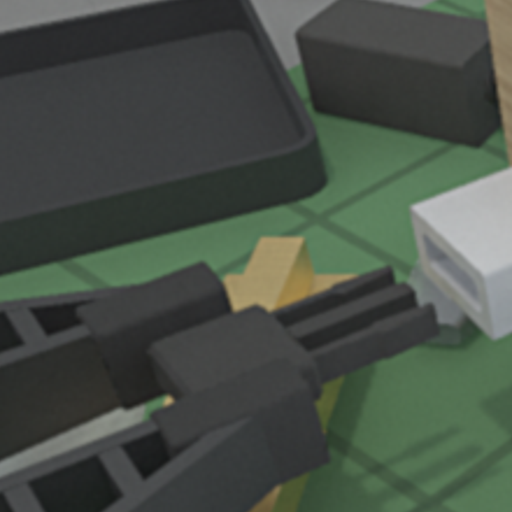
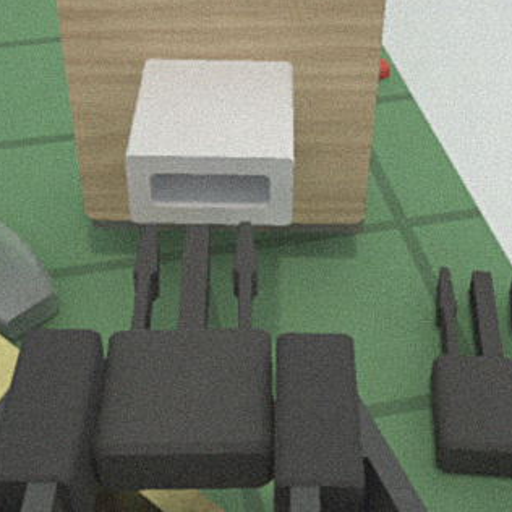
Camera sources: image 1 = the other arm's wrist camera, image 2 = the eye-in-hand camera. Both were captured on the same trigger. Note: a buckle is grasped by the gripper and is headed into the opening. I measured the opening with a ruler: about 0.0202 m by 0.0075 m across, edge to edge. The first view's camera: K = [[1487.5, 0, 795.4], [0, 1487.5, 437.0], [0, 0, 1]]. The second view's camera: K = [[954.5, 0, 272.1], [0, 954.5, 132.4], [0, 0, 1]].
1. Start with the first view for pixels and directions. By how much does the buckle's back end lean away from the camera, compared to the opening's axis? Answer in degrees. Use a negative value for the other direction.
-2
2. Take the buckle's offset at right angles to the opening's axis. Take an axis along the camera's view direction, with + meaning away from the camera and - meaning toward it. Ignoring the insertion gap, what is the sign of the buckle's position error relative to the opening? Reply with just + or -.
+
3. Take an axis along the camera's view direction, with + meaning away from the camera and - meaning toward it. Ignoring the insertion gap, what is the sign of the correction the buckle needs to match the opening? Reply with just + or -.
-
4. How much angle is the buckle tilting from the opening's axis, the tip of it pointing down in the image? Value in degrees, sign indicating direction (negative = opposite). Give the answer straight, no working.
1
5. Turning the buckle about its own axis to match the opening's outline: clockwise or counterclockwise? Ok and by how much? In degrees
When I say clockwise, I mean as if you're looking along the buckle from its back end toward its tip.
Clockwise, 1°
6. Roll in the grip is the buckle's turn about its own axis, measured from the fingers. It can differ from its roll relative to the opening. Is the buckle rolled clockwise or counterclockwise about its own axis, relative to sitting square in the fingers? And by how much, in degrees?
Counterclockwise, 1°
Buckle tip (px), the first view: (414, 299)
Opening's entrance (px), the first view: (451, 272)
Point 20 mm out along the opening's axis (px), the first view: (350, 314)
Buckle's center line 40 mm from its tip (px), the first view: (202, 385)
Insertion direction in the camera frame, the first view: [0.78, -0.42, 0.46]
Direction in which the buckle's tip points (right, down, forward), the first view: [0.77, -0.41, 0.49]
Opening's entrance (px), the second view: (210, 191)
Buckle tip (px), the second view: (198, 236)
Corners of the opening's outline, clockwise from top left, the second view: (149, 173), (270, 175), (270, 208), (151, 206)
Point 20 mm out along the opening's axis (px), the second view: (202, 277)
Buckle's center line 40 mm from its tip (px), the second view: (185, 442)
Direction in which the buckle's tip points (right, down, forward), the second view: [-0.02, -0.58, 0.81]
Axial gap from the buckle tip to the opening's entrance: 7.4 mm
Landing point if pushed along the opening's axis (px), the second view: (201, 206)
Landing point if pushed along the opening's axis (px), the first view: (450, 284)
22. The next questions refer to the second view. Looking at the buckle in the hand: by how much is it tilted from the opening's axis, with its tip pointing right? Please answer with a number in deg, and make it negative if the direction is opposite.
-1
